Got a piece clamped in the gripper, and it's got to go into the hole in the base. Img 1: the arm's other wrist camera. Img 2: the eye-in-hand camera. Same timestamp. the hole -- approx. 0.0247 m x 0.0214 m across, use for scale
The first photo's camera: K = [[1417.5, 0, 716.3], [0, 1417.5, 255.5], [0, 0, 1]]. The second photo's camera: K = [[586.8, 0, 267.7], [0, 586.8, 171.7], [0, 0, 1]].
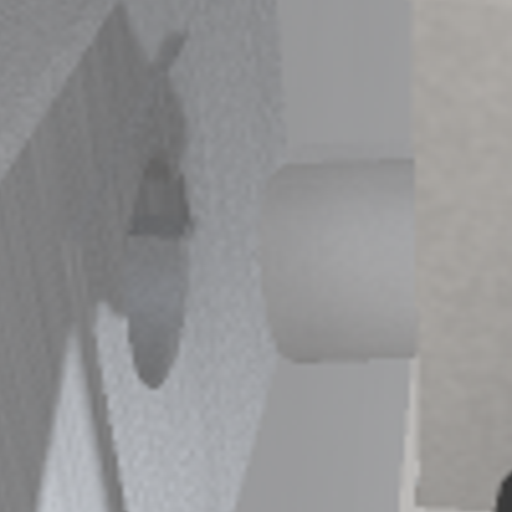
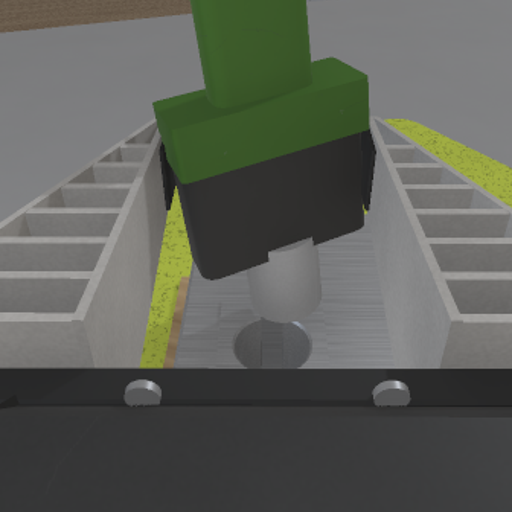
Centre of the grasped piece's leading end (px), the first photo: (284, 264)
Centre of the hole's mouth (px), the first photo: (160, 268)
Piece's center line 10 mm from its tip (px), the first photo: (384, 259)
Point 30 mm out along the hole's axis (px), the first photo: (480, 281)
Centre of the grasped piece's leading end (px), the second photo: (286, 298)
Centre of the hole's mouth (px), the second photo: (272, 343)
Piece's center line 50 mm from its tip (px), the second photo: (267, 143)
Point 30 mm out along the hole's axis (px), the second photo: (273, 258)
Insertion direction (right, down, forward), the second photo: [0.00, 0.87, 0.49]
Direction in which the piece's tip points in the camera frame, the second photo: [0.11, 0.87, 0.49]
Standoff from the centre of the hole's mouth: 9.9 mm
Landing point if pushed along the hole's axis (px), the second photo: (286, 324)
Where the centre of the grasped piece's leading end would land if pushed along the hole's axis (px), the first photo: (183, 260)
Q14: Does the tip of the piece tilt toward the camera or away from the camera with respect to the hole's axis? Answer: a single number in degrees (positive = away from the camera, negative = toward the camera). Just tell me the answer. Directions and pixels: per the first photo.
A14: 4.0
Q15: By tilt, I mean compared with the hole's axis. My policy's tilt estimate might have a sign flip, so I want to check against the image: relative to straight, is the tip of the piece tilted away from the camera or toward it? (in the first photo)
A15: The tip is tilted away from the camera.
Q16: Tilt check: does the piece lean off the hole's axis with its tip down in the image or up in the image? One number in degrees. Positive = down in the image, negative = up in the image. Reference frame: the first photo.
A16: 5.2
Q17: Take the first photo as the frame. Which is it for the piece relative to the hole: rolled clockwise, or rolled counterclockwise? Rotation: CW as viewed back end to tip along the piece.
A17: Counterclockwise
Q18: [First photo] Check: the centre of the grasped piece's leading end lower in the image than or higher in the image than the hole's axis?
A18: Higher
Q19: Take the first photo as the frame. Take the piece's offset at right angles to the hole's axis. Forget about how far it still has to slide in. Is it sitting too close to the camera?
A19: No
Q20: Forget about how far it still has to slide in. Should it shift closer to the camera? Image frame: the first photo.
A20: Yes
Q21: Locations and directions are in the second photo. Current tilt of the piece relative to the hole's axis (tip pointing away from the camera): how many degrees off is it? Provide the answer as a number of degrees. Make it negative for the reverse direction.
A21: 0.4
